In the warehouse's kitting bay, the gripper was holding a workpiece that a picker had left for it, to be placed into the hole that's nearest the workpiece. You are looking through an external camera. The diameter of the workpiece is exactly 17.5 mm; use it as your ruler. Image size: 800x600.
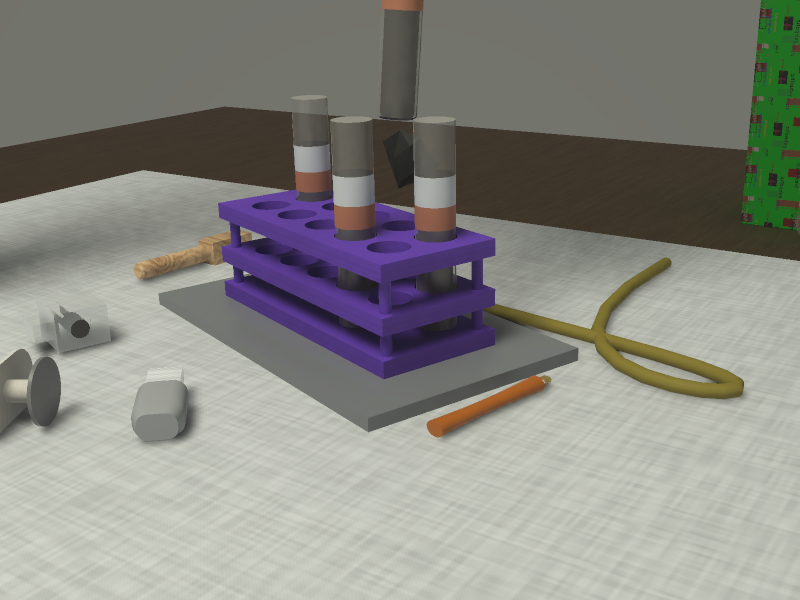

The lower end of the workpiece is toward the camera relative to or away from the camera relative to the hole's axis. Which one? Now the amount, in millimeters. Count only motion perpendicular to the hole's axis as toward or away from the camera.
Away, 3.8 mm
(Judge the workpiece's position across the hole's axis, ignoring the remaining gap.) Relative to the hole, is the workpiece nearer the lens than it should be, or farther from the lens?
Farther
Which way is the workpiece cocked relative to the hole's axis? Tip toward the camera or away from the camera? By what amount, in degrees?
Toward, 1 degree
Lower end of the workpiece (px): (396, 117)
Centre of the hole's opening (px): (401, 225)
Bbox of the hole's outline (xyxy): [380, 220, 422, 231]
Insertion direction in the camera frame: [0.02, 0.95, 0.32]
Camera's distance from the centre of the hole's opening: 44.8 cm
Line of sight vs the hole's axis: 75 degrees
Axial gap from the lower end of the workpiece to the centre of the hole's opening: 47.3 mm
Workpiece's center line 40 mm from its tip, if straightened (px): (394, 22)
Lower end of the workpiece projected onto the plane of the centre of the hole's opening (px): (399, 223)
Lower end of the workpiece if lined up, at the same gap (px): (399, 119)
